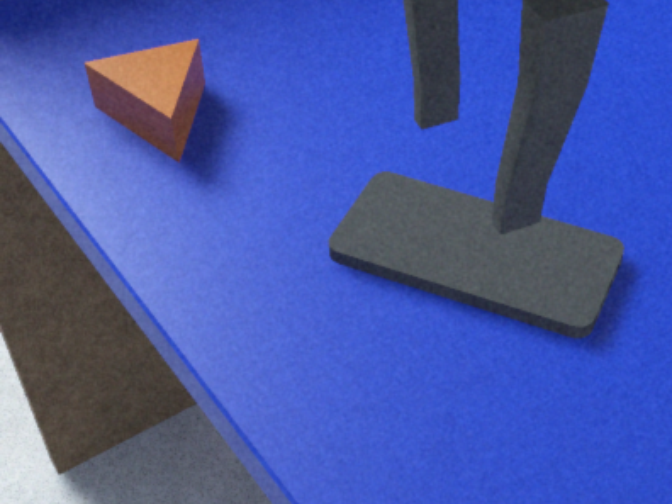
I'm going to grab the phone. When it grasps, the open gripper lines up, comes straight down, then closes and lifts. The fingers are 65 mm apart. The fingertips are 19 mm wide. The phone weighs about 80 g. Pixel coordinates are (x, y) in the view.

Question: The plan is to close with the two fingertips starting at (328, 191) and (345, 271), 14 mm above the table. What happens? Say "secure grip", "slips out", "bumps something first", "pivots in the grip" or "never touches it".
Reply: never touches it
